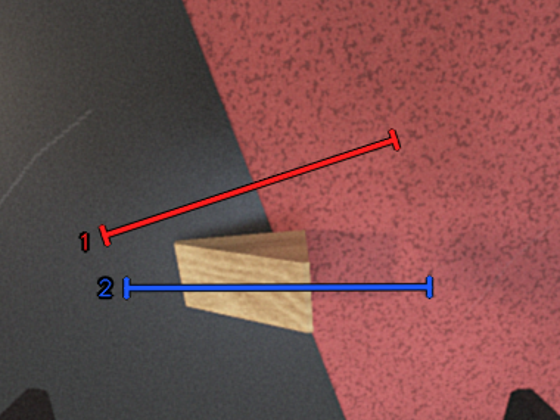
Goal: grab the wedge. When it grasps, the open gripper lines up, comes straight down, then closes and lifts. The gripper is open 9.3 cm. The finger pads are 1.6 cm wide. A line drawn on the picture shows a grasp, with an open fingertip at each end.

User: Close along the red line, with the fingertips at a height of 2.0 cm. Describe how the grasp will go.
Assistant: The fingers miss it, and close on air.
